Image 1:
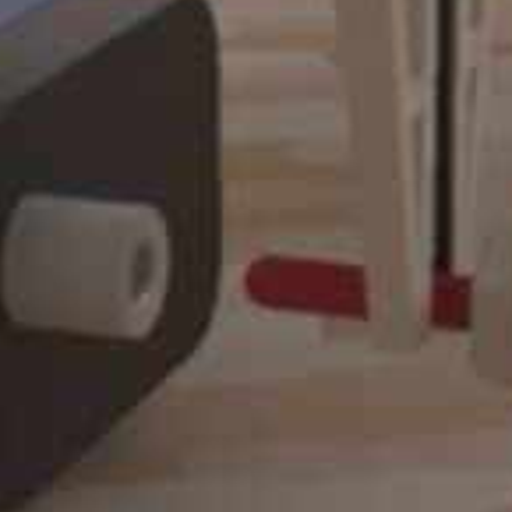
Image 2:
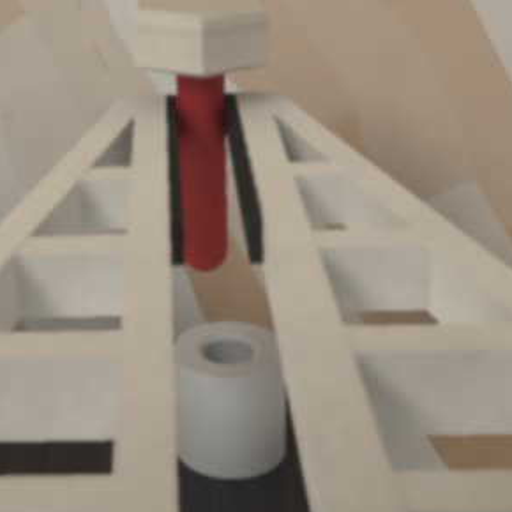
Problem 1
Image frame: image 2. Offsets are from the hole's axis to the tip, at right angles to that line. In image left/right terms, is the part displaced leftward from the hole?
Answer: Yes
